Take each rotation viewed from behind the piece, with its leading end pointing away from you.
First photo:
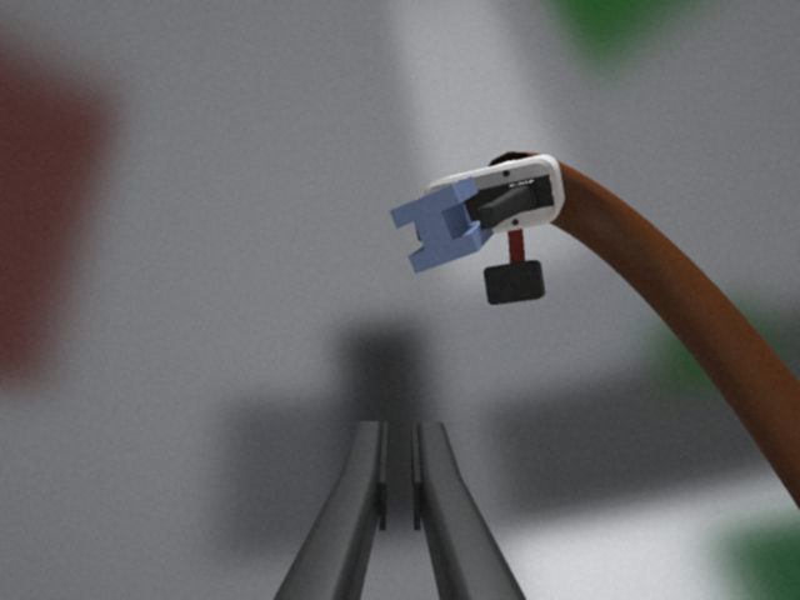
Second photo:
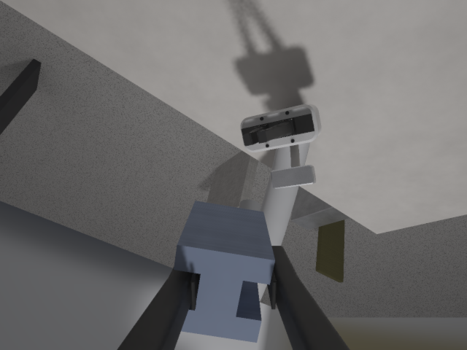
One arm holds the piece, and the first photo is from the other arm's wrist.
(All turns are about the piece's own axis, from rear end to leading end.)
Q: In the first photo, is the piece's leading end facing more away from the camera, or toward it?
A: Toward

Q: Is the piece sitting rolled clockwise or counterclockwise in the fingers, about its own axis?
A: Clockwise

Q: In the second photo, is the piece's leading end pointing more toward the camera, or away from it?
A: Away
